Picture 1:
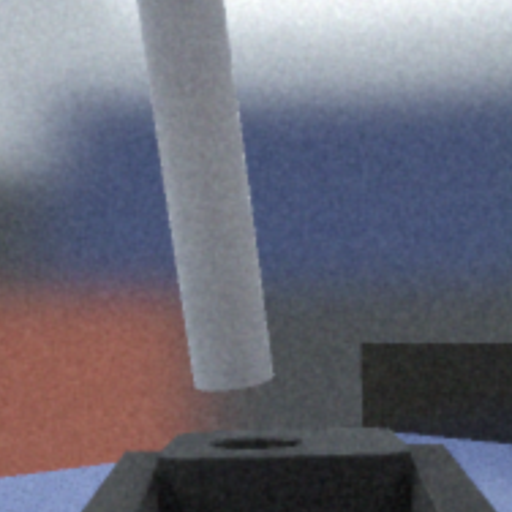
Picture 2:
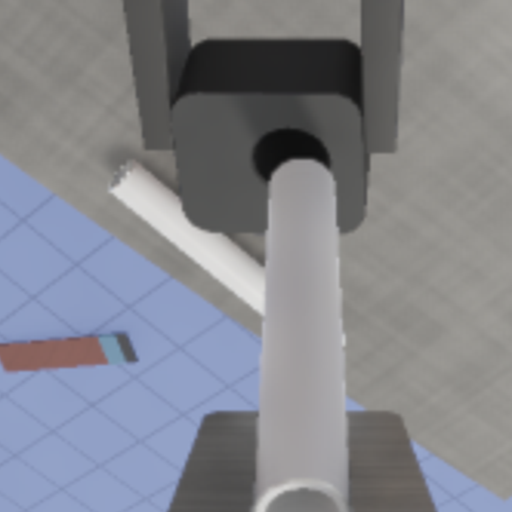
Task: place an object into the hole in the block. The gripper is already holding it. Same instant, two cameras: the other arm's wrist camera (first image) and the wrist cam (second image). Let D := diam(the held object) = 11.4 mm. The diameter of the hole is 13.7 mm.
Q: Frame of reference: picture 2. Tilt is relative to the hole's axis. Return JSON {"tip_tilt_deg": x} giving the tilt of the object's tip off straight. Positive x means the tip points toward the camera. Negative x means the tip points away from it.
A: {"tip_tilt_deg": -11}
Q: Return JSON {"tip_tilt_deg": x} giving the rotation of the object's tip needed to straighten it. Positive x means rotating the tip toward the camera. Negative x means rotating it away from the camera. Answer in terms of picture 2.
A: {"tip_tilt_deg": 11}
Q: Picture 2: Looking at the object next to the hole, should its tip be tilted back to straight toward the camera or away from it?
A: Its tip should be tilted back toward the camera.
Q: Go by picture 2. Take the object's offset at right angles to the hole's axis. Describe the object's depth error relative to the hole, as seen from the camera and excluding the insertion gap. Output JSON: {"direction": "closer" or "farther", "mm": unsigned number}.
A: {"direction": "closer", "mm": 1}
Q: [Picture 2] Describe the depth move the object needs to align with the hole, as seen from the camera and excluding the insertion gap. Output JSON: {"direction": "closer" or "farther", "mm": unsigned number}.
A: {"direction": "farther", "mm": 1}
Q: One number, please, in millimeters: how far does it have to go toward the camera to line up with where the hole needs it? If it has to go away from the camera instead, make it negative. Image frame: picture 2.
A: -1 mm
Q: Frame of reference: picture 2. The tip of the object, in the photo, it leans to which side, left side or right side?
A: left
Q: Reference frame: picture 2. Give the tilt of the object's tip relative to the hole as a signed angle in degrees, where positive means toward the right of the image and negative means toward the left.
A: -4°
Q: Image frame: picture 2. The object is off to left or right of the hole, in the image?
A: Right
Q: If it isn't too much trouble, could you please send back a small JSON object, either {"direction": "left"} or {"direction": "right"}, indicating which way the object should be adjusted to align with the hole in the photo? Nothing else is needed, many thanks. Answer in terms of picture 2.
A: {"direction": "left"}
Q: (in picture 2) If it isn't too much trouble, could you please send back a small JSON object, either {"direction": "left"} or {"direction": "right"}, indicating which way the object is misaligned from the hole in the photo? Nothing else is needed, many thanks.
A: {"direction": "right"}
